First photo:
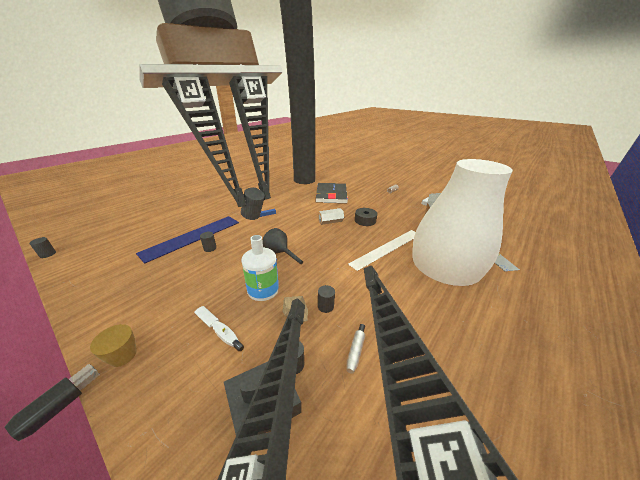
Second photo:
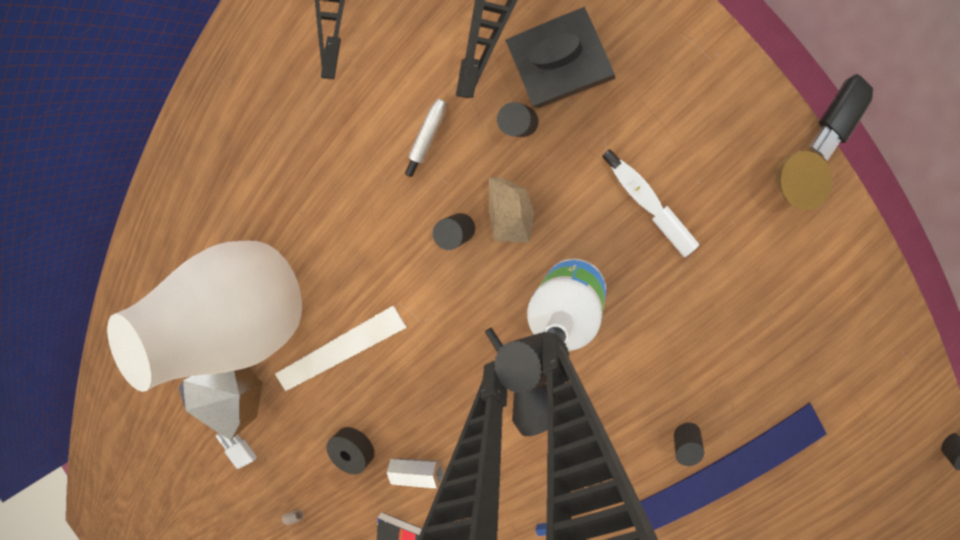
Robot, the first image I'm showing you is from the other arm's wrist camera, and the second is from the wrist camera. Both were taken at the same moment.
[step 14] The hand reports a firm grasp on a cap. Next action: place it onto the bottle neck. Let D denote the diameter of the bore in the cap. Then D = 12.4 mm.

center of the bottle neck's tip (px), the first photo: x=256, y=237
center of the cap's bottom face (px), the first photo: x=250, y=213
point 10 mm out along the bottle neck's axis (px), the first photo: x=255, y=229
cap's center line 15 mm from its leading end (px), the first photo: x=253, y=201
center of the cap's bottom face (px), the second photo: x=547, y=355
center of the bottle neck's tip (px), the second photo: x=555, y=336
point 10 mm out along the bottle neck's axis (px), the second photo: x=551, y=345
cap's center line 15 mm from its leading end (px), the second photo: x=528, y=362
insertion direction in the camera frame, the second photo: [0.30, -0.25, 0.92]
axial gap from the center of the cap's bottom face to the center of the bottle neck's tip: 30.3 mm
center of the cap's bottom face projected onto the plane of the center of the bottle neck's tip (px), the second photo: x=559, y=326
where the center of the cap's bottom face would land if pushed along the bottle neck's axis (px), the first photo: x=254, y=240
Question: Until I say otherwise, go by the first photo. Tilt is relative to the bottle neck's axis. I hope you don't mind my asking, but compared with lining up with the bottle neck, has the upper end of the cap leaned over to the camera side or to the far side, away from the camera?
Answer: Camera side
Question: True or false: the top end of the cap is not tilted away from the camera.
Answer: True
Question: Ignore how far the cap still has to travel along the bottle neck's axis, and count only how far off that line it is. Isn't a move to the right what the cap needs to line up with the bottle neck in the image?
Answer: Yes
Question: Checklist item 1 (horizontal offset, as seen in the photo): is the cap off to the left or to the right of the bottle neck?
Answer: Left
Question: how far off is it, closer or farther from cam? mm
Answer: closer, 4.5 mm
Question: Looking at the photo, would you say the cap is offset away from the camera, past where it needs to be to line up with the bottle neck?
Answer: No
